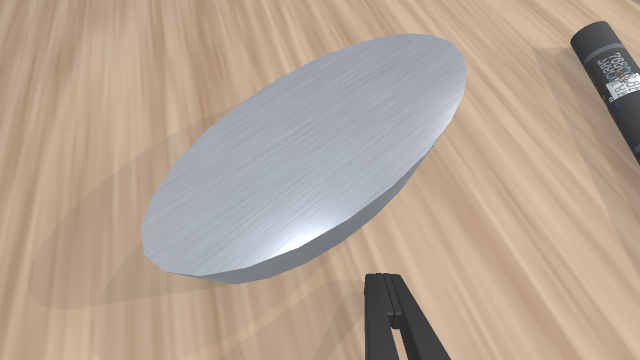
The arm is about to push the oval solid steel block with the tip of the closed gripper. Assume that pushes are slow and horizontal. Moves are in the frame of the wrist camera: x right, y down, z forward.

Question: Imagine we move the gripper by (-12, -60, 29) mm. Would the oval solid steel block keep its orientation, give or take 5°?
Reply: No

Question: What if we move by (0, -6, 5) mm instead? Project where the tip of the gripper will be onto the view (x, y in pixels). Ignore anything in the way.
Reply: (378, 258)

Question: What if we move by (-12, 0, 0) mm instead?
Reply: (349, 279)
